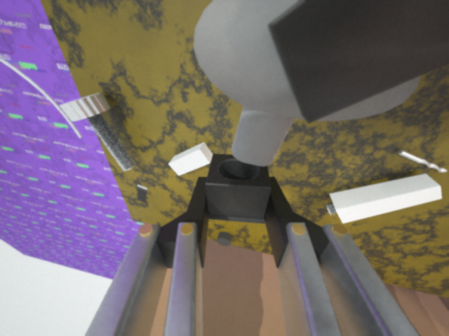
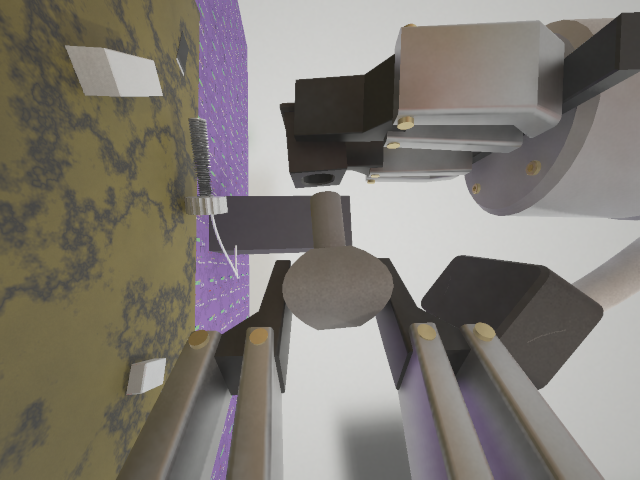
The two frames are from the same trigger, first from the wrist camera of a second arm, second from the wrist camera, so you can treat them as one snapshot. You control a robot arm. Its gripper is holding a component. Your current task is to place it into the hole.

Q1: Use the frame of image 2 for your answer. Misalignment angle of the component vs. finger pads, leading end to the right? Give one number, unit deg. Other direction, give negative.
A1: -3.7

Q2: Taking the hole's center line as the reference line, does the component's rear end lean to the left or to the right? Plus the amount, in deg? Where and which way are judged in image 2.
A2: 0.7 degrees right

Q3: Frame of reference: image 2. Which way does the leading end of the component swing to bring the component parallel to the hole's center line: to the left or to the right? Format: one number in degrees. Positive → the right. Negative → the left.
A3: 0.7

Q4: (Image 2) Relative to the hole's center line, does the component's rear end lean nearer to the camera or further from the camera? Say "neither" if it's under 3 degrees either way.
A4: nearer

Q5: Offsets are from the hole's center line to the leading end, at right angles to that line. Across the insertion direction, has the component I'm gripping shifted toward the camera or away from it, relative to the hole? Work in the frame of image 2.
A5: It has shifted toward the camera.

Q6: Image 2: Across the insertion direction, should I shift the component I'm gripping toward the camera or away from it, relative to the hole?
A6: I should shift it away from the camera.
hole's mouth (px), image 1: (238, 168)
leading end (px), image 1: (251, 155)
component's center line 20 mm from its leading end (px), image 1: (269, 110)
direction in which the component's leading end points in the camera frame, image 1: [-0.20, 0.72, 0.66]
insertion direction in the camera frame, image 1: [0.01, 0.75, 0.66]
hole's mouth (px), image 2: (318, 180)
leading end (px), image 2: (324, 199)
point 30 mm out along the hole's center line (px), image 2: (323, 247)
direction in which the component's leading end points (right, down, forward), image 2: [-0.09, -0.98, 0.20]
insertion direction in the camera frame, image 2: [-0.08, -1.00, -0.01]
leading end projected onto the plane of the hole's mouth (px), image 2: (323, 176)
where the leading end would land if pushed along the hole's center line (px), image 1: (249, 171)

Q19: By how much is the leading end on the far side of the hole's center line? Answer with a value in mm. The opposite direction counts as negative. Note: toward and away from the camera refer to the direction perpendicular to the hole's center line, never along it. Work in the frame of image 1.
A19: -2

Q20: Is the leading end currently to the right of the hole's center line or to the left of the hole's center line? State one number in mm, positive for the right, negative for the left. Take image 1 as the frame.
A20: 5
